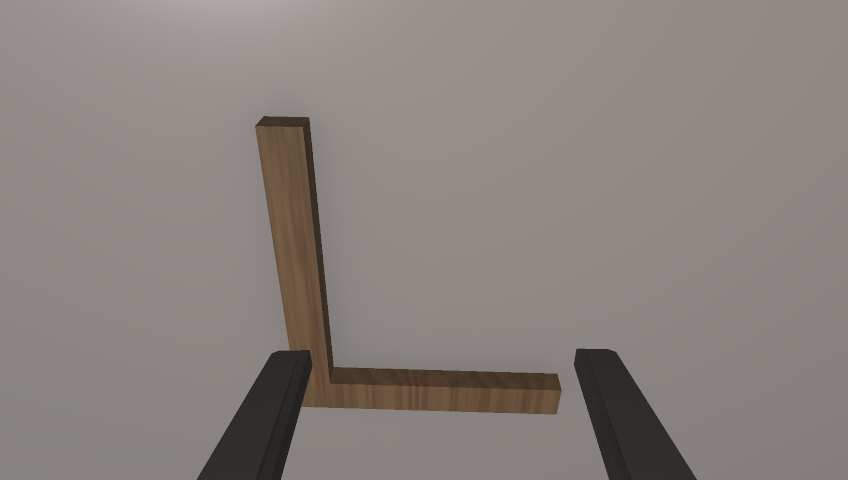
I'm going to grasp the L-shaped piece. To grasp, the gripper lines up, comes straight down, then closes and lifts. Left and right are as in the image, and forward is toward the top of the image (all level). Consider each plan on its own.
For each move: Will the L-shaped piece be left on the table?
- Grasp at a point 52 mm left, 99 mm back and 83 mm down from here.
Yes.
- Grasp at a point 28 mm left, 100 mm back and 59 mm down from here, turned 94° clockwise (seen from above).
Yes.
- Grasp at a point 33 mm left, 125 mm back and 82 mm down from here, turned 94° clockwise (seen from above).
Yes.
